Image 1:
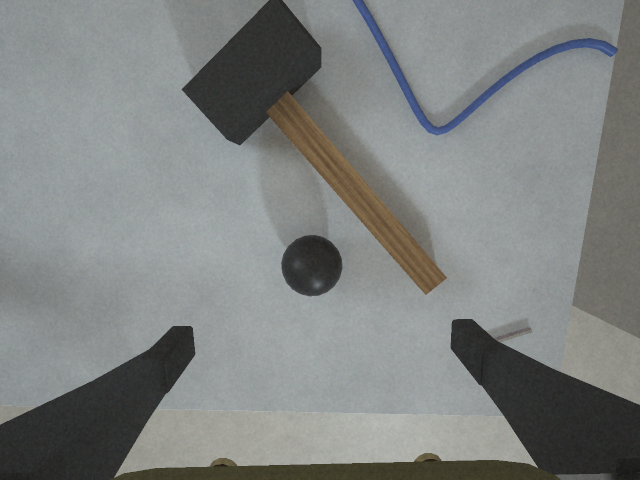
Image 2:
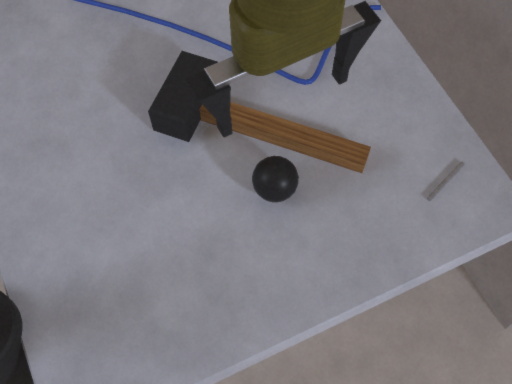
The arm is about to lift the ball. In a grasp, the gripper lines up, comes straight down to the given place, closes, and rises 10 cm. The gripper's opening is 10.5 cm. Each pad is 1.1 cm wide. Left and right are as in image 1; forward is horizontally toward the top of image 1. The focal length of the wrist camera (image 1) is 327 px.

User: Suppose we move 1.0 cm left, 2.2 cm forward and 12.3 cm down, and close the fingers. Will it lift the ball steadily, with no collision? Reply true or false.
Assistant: false

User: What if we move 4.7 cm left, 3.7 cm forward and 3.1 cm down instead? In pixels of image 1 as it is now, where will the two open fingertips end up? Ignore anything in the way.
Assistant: [115, 238] and [332, 233]
